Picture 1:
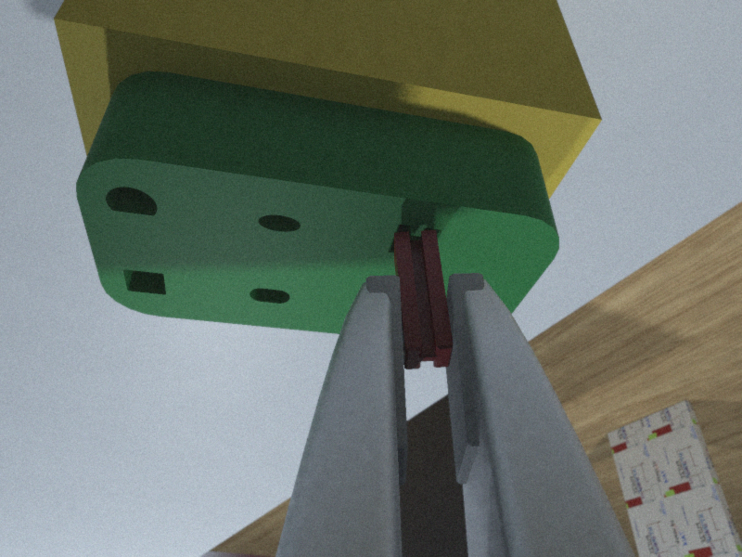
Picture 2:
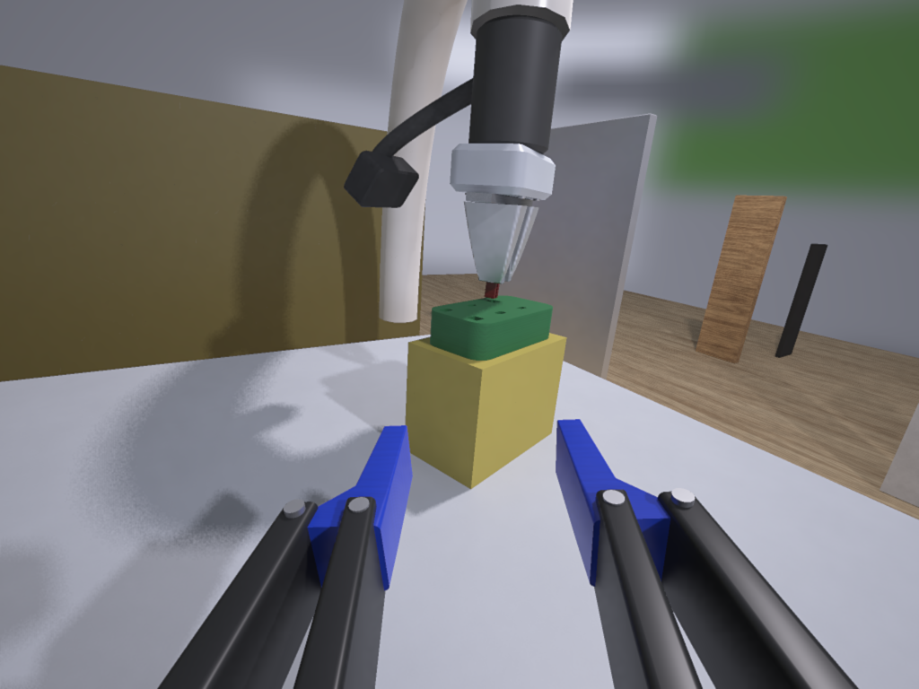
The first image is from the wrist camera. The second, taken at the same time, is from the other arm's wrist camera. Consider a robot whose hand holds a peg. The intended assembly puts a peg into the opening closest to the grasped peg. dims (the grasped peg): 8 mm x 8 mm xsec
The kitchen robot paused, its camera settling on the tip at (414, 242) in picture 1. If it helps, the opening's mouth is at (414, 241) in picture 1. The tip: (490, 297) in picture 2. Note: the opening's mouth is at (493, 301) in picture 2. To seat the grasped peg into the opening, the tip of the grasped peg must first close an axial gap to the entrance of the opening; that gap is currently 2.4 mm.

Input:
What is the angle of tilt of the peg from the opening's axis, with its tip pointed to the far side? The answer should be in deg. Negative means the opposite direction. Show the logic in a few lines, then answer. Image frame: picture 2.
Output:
If it were straight, the peg would be seen about 79° from end-on
It's seen about 80° from end-on
Its tail end leans 80 - 79 = 1° to the far side, so its tip points to the near side
=> -1

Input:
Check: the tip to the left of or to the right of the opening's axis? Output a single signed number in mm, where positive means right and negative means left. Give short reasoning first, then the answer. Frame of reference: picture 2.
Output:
Tip at (490, 297), opening at (493, 301)
Gap along the axis ≈ 2.4 mm
Pushed straight in, it lands at (490, 300)
Its miss has a component of 3.2 px left
Scale that way ≈ 1.29 px/mm
Offset = 3.2 / 1.29 = 2.5 mm
=> -2.5

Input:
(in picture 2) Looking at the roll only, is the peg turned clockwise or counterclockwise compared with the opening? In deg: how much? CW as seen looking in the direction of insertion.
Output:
14° counterclockwise
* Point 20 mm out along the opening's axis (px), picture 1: (420, 326)
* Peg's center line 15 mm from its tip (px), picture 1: (422, 307)
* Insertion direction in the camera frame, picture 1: [-0.02, -0.81, 0.59]
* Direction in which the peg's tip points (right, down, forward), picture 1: [-0.06, -0.82, 0.57]
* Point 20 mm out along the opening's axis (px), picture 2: (496, 275)
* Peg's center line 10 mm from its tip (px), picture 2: (492, 284)
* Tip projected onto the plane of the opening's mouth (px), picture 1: (413, 233)

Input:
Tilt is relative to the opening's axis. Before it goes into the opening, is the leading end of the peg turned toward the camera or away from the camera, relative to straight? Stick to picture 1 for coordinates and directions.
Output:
toward

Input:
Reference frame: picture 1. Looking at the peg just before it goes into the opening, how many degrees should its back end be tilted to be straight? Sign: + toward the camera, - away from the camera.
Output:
+2°
